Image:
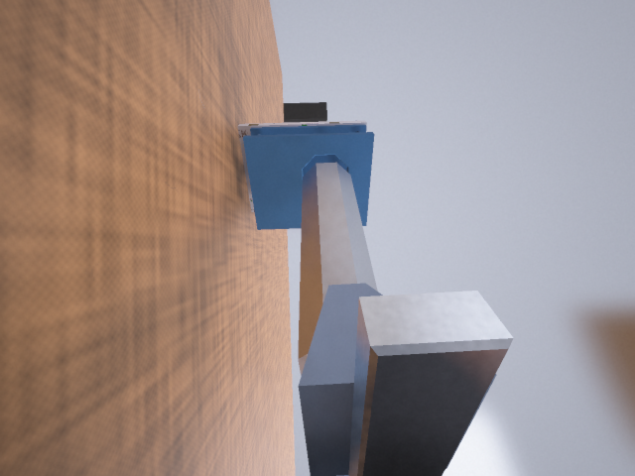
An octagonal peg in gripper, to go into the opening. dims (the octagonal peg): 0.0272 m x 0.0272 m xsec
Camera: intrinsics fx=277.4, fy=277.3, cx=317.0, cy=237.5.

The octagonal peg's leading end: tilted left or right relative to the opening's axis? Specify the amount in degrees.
2° right
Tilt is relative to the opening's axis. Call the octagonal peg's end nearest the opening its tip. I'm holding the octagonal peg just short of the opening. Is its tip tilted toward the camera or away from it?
Toward the camera.
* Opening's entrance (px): (325, 177)
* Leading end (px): (326, 184)
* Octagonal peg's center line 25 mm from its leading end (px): (329, 210)
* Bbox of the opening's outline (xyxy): [302, 155, 348, 198]
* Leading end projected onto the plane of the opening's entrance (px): (325, 177)
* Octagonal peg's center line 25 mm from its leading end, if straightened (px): (329, 202)
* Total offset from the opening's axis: 0.0 mm
